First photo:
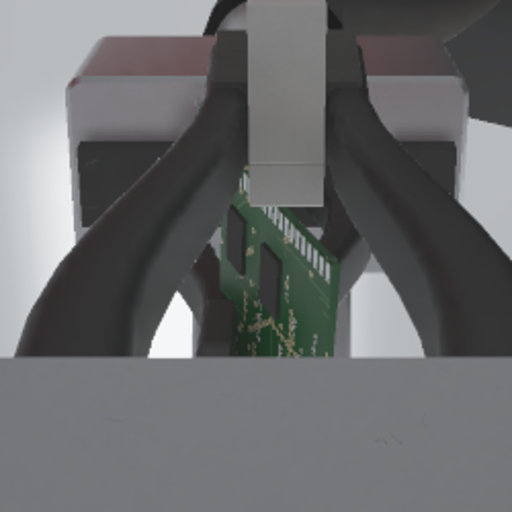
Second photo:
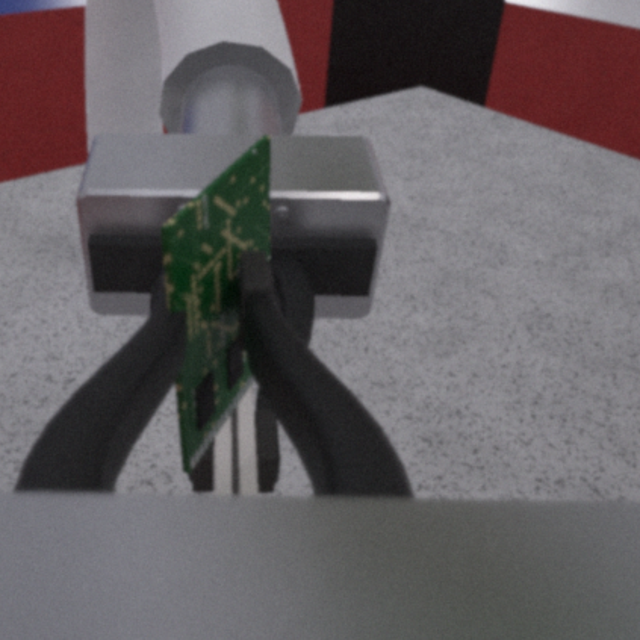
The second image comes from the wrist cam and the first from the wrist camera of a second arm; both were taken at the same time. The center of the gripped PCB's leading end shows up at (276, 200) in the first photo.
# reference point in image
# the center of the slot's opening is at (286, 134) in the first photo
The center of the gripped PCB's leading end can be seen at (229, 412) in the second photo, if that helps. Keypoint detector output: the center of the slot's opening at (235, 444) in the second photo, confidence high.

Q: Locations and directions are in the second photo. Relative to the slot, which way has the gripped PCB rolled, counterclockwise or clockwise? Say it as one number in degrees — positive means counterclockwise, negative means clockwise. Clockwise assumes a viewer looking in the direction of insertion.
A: -28.8
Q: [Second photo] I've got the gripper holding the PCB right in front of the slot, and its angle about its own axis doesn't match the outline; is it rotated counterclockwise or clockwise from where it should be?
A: It's rotated 28.8° clockwise from where it should be.
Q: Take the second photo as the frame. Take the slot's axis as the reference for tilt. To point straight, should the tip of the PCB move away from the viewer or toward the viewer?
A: toward
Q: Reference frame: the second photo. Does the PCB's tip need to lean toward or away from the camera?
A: It needs to lean toward the camera.
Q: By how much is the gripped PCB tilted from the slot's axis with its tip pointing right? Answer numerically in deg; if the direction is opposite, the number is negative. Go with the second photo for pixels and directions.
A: 2.4
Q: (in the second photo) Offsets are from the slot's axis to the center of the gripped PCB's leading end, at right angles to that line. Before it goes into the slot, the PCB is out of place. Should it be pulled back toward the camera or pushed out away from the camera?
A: Pushed out
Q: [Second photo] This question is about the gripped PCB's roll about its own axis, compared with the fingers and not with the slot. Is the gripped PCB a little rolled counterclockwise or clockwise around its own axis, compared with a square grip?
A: Clockwise
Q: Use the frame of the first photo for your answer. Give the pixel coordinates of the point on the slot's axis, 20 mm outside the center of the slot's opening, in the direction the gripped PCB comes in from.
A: (286, 237)
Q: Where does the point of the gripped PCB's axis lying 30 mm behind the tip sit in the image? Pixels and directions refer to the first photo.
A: (270, 333)
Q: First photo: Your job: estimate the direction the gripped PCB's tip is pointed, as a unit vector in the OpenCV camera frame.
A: [0.04, -0.91, -0.40]
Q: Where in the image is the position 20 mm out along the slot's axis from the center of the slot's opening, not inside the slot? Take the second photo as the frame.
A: (237, 385)
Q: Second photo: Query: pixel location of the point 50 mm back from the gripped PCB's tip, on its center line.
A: (223, 244)
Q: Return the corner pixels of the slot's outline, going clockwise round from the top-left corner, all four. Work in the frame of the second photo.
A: (230, 390), (237, 390), (240, 510), (232, 510)
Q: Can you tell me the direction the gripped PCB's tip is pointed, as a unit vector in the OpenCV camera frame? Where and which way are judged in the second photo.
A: [0.03, 0.84, 0.55]
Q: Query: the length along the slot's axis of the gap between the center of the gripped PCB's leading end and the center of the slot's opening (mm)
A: 14.6 mm
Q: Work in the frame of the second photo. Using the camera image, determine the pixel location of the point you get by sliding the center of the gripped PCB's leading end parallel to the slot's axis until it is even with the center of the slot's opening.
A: (228, 455)
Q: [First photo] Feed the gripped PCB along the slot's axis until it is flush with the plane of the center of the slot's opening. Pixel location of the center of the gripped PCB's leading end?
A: (276, 125)
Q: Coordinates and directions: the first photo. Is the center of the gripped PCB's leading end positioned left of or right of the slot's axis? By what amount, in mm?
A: Left, 1.8 mm
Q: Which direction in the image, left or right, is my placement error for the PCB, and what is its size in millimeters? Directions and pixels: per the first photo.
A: Left, 1.8 mm
